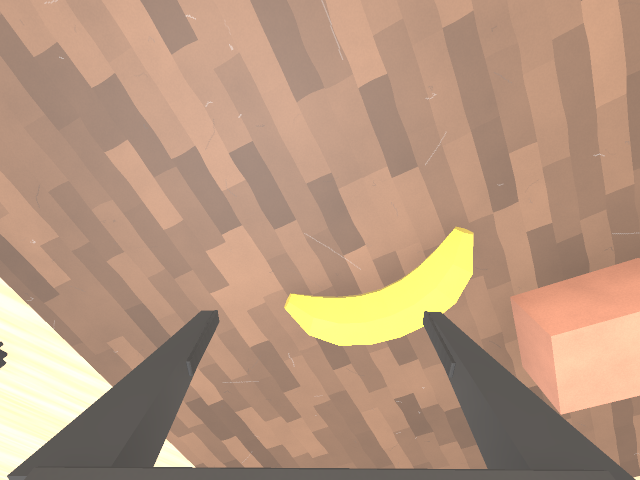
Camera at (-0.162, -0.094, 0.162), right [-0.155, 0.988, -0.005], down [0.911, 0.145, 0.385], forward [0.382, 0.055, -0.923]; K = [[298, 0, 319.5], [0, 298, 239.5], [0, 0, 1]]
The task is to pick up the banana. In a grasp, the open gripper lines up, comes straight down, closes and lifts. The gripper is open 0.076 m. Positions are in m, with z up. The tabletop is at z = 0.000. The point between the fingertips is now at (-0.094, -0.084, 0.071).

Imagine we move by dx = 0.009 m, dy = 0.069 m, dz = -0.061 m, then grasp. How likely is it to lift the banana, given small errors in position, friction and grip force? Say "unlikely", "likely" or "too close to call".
likely

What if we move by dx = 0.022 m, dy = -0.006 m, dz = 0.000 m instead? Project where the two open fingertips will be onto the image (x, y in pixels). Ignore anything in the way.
(202, 358) and (393, 359)
